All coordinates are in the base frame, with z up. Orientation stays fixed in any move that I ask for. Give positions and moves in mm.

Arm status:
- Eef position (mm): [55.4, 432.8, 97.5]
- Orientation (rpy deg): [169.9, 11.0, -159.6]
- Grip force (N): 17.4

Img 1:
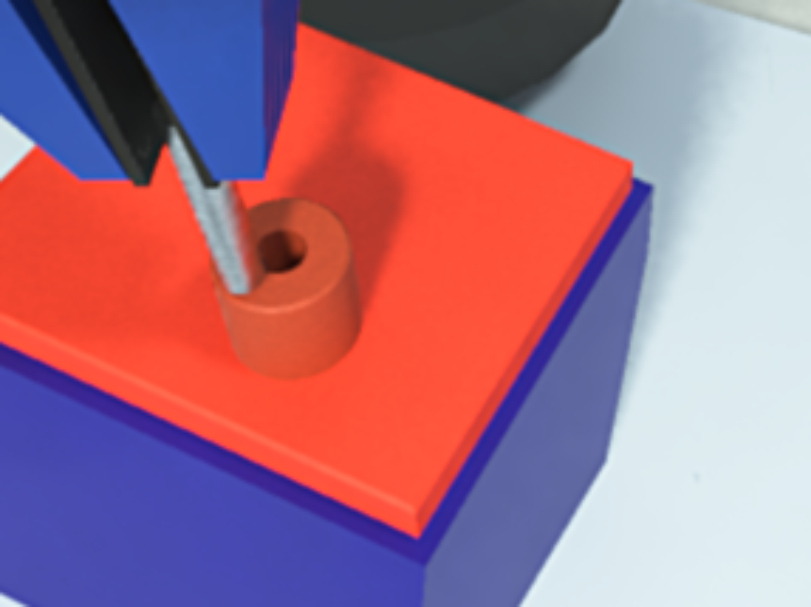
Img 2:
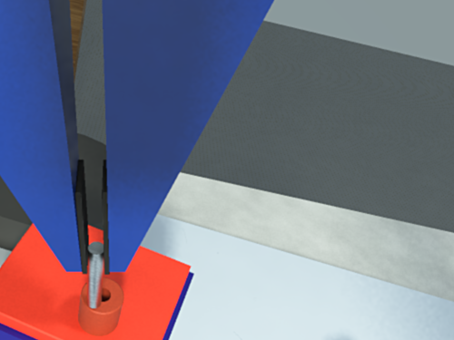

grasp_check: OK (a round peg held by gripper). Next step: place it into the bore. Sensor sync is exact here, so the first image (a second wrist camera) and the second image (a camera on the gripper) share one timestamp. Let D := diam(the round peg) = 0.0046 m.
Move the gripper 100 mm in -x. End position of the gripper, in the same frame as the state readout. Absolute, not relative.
[-44.6, 432.8, 97.5]
